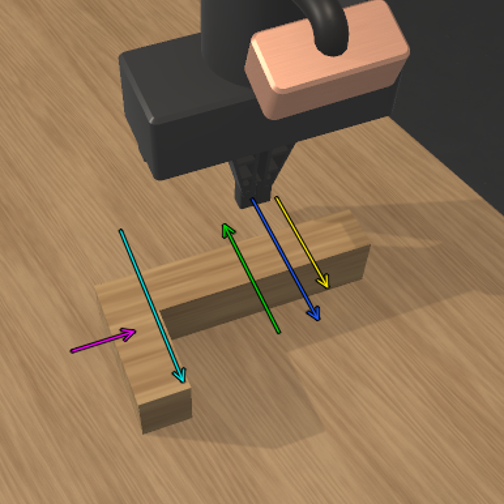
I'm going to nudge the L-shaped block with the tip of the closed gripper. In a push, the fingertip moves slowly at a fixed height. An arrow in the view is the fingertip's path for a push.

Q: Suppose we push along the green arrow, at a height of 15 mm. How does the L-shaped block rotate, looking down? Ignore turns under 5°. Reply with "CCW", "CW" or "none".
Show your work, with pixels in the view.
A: The push goes from (278, 332) to (224, 225).
In the view, it goes mostly up.
The center of mass is at (214, 303).
The push's line passes right of the center of mass.
Pushing up, right of the center of mass, turns it counterclockwise.
Answer: CCW
